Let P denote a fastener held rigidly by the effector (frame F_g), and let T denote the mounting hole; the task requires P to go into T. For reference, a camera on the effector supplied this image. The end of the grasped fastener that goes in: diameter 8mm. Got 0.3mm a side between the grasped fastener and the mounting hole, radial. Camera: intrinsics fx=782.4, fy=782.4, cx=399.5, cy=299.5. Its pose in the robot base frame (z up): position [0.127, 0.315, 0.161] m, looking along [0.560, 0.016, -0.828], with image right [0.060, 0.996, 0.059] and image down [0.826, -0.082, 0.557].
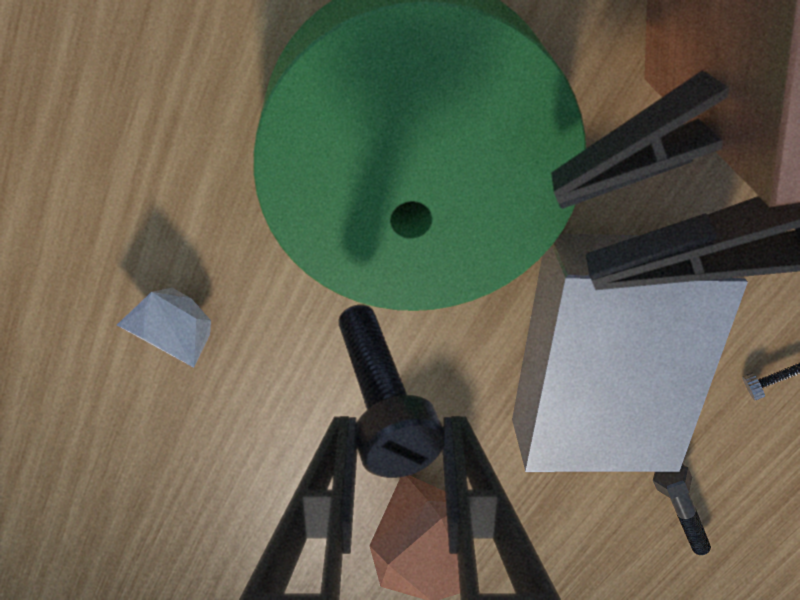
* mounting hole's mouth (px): (411, 220)
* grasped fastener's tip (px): (356, 318)
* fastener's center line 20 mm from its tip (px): (382, 389)
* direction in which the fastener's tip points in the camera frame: [-0.28, -0.64, 0.72]
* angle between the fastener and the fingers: 19 degrees
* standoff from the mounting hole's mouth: 9.0 mm
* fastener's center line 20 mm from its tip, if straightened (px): (358, 381)
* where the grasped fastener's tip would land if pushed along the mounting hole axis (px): (356, 293)
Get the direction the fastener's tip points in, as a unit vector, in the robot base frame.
[-0.14, -0.21, -0.97]
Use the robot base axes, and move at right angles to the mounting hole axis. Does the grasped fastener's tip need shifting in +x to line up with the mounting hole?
no
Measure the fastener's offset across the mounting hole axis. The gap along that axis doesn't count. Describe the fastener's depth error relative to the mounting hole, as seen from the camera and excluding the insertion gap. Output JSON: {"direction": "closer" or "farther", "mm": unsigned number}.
{"direction": "farther", "mm": 16.6}
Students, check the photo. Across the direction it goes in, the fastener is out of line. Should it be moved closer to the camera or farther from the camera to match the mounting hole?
Closer
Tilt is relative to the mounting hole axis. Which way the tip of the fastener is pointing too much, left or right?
It points too much to the left.
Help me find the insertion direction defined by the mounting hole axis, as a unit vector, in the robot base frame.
[0.00, 0.00, -1.00]
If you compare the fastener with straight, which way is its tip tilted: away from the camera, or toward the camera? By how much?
Toward the camera, 8 degrees
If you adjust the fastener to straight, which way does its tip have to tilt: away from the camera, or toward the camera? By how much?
Away from the camera, 8 degrees
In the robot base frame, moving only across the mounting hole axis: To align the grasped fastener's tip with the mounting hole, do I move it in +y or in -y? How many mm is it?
+y, 12.7 mm
